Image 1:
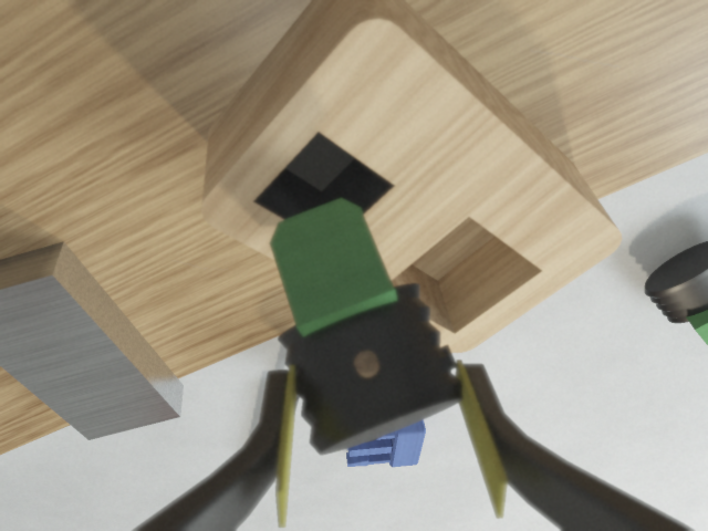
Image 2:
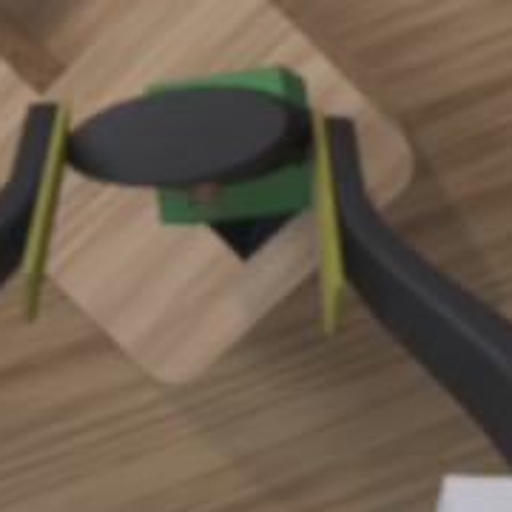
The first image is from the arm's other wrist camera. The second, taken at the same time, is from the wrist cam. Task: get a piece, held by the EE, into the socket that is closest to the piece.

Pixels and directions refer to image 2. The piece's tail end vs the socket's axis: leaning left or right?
left
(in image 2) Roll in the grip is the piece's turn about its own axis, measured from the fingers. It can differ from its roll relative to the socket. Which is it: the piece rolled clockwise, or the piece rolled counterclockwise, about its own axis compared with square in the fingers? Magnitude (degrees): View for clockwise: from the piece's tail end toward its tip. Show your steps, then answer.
Across its tip, its midline runs from (255, 108) to (266, 197)
Square in the fingers, that would run from (262, 108) to (258, 198)
So it's rolled about 10° counterclockwise
Final answer: counterclockwise, 10°
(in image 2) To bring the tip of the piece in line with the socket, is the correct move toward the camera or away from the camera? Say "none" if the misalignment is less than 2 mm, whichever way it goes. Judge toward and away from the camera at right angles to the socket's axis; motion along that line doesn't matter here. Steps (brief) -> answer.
Image 2: tip at (260, 153), socket at (245, 170)
Image 1: tip at (316, 226), socket at (324, 193)
Let g be the gap along the axis, d the offset away from image 2's camera, and s the offset to the right in image 2
s ≈ 2.1 mm
In image 2 it looks -3.4 mm out along the axis: 0.29 g + 0.96 d - 0.02 s = -3.4
In image 1 it looks 7.3 mm out along the axis: 0.61 g - 0.78 d - 0.15 s = 7.3
Solving: g = 5.8 mm, d = -5.2 mm
Final answer: away
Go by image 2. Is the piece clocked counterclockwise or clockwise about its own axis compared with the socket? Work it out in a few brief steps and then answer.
Across its tip, its midline runs from (255, 108) to (266, 197)
Matched to the socket, that would run from (232, 120) to (289, 186)
So it's rolled about 34° clockwise
Final answer: clockwise
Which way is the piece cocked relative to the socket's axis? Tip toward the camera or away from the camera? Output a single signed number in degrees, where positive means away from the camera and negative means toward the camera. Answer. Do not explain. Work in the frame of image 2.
17
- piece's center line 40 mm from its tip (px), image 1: (374, 381)
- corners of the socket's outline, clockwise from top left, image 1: (318, 130), (395, 185), (329, 246), (252, 201)
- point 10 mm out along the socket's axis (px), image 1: (328, 220)
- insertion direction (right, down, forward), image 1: [-0.13, -0.69, 0.71]
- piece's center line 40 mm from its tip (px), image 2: (193, 139)
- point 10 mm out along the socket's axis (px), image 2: (242, 188)
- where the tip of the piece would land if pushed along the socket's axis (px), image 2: (261, 144)
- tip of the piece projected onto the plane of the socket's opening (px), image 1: (314, 210)
